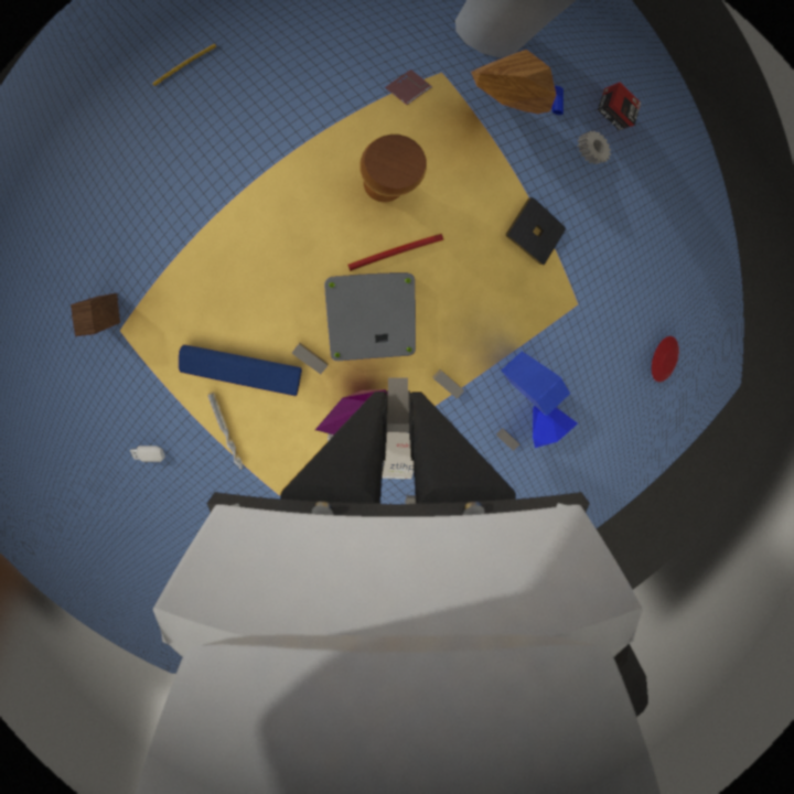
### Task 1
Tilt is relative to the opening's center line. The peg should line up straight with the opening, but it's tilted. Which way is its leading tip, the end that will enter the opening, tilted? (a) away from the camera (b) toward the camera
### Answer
b
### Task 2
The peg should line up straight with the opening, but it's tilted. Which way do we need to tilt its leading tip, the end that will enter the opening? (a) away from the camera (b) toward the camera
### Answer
a
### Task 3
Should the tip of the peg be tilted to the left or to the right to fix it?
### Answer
The tip should be tilted to the left.
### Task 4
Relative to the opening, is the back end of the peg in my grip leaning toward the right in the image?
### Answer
No
